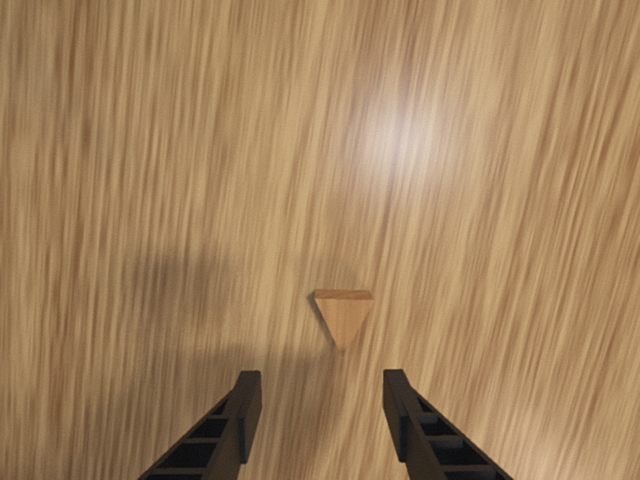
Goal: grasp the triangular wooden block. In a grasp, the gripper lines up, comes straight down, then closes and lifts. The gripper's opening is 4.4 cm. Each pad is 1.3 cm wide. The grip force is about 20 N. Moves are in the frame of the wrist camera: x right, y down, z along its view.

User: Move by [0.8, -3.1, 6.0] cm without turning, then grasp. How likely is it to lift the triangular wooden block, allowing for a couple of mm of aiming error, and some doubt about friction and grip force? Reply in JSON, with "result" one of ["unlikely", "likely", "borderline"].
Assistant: {"result": "borderline"}

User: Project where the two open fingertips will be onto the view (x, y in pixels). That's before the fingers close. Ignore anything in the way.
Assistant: [296, 283] and [378, 282]

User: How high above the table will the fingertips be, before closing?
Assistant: 0.8 cm

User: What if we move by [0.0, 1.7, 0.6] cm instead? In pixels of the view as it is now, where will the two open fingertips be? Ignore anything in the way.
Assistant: [264, 427] and [379, 426]

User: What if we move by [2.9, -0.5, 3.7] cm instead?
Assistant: [336, 345] and [429, 344]

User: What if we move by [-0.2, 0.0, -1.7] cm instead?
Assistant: [247, 413] and [387, 412]

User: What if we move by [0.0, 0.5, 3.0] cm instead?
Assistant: [274, 372] and [371, 371]
